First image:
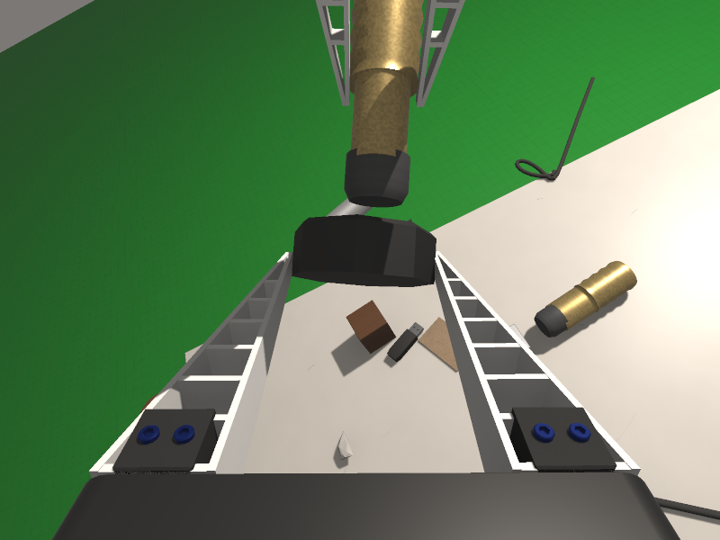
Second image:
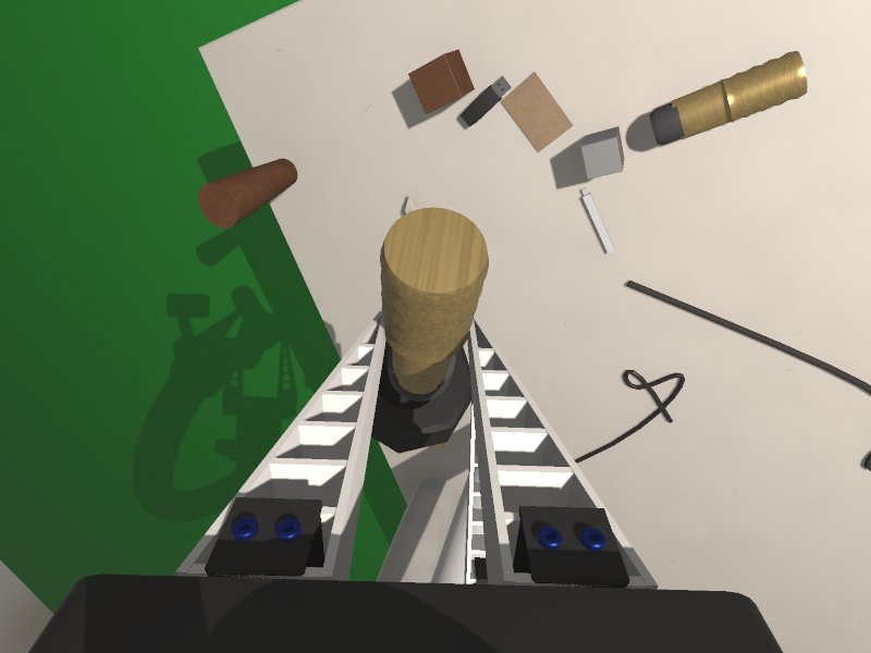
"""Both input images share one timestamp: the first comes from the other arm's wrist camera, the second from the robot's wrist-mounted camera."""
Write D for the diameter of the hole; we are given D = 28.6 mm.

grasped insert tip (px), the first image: x=375, y=202
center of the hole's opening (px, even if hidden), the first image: x=361, y=228
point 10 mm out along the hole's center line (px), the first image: x=363, y=206
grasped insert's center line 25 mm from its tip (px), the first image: x=379, y=145
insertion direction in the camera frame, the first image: [-0.07, 0.99, -0.11]
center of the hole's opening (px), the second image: x=407, y=381
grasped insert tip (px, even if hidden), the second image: x=419, y=374
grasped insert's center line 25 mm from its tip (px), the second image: x=422, y=352
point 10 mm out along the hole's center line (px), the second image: x=408, y=372
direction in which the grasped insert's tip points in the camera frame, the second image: [-0.07, 0.45, 0.89]
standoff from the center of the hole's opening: 11.7 mm
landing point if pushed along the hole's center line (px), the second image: x=418, y=385
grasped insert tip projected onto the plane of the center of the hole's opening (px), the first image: x=373, y=228
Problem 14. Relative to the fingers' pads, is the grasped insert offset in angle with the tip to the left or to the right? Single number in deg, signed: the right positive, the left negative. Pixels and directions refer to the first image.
-2.5
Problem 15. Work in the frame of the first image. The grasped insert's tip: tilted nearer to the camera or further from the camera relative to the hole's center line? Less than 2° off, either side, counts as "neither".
further
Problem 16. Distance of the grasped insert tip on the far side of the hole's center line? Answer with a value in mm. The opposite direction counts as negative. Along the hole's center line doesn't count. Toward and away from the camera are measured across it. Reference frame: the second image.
-1.6
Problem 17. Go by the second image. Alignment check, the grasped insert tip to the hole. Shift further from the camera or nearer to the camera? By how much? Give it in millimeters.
1.6 mm further
